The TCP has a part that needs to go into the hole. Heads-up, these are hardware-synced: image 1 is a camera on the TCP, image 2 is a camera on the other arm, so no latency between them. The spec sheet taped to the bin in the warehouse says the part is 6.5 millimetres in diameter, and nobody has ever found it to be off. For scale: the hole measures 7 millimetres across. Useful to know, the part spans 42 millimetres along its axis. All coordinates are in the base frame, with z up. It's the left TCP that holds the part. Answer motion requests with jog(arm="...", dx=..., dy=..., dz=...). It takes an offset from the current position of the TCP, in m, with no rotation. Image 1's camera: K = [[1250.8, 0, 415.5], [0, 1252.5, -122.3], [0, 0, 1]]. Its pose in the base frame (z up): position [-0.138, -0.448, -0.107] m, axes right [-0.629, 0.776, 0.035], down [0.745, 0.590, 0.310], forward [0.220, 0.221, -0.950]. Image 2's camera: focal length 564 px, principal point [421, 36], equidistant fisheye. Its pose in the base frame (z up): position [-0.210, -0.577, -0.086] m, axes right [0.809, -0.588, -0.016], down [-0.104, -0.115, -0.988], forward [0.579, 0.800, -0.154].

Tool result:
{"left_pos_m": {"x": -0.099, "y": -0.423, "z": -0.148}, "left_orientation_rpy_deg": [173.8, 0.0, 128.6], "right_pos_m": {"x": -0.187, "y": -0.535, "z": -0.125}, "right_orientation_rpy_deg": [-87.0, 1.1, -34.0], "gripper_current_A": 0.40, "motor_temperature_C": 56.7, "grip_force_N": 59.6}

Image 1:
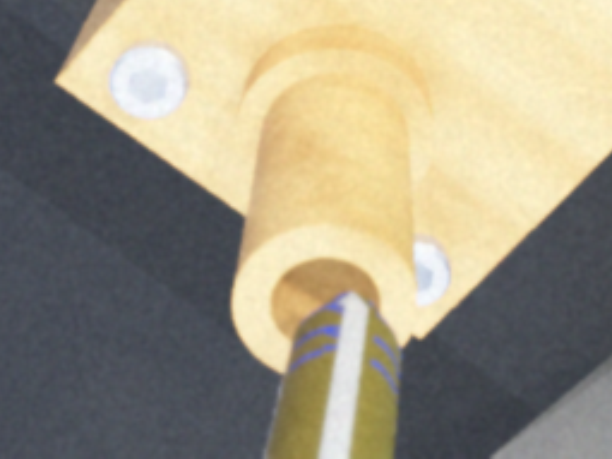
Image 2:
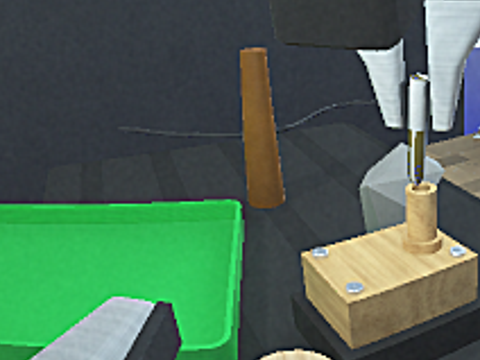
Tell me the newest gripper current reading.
0.40 A
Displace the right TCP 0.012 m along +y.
jog(arm="right", dx=0.000, dy=0.012, dz=0.000)
